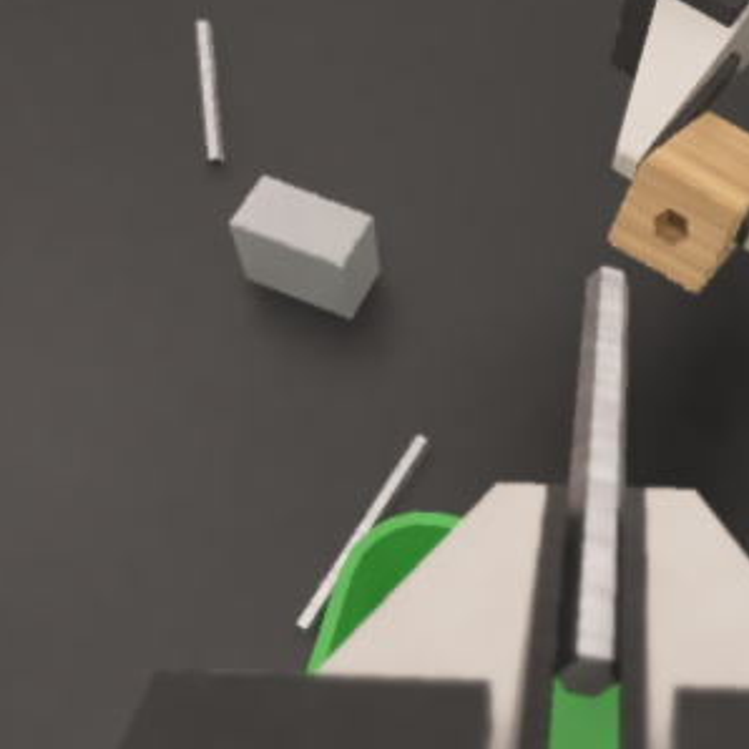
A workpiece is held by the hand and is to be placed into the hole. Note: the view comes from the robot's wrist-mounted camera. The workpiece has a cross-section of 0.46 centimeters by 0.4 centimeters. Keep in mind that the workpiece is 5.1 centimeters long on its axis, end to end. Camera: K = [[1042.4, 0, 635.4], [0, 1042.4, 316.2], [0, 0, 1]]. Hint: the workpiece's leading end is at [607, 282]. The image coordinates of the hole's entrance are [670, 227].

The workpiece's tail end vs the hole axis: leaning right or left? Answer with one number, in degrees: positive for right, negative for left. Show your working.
Leading end at [607, 282]
50 mm back along its center line: [587, 666]
If it were straight, that would be at [319, 564]
The difference has a component of 242.5 px right
At about 13.73 px/mm, that's 242.5 / 13.73 = 17.7 mm
Its tail end leans asin(17.7 / 50) = 21° that way, so its leading end points left
Final answer: +21
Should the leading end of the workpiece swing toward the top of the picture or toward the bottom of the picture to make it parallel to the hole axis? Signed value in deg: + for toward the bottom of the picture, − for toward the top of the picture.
+7
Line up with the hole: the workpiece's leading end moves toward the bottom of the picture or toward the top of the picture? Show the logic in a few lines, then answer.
Leading end at [607, 282], hole at [670, 227]
Gap along the axis ≈ 23.4 mm
Pushed straight in, it lands at [679, 213]
Its miss has a component of 15.8 px toward the top of the picture
Scale that way ≈ 7.46 px/mm
Offset = 15.8 / 7.46 = 2.1 mm
Final answer: Down
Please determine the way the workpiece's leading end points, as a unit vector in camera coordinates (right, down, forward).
[0.00, -0.54, 0.84]
